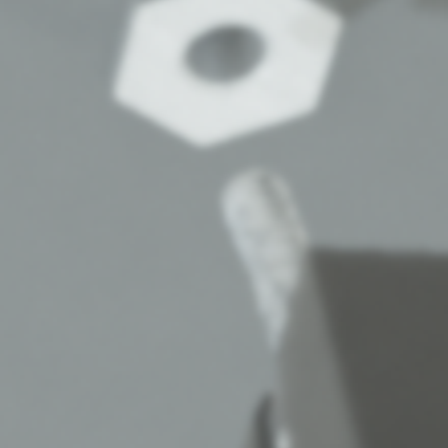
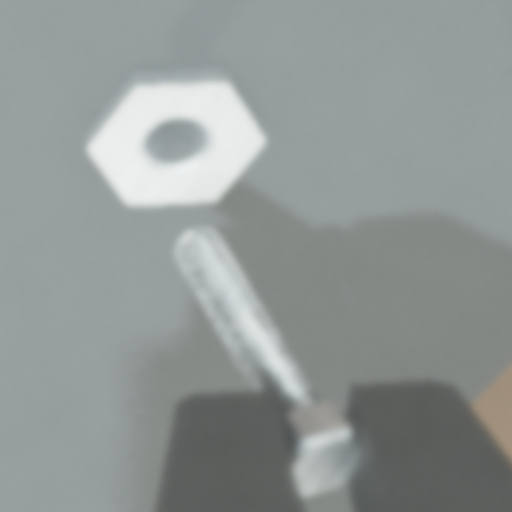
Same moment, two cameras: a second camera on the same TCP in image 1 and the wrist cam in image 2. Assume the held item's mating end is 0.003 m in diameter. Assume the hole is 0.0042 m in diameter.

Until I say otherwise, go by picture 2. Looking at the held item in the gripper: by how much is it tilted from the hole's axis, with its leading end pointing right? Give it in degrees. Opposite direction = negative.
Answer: -14
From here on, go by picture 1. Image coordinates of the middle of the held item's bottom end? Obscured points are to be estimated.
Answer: [254, 196]
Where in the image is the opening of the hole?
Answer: [227, 58]
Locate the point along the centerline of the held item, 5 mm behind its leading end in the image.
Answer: [275, 251]
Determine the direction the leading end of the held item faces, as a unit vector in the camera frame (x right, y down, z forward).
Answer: [-0.06, -0.52, 0.85]
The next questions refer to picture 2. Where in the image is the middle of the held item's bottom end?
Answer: [196, 245]
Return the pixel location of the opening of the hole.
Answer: [176, 145]
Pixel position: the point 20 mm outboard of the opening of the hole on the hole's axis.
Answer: [220, 368]
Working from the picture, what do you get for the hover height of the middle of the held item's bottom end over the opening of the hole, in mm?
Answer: 9.6 mm
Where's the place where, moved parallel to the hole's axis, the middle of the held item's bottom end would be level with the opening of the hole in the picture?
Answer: [176, 143]
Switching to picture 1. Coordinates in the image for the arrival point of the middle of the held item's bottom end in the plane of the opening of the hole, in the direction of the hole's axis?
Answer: [225, 59]
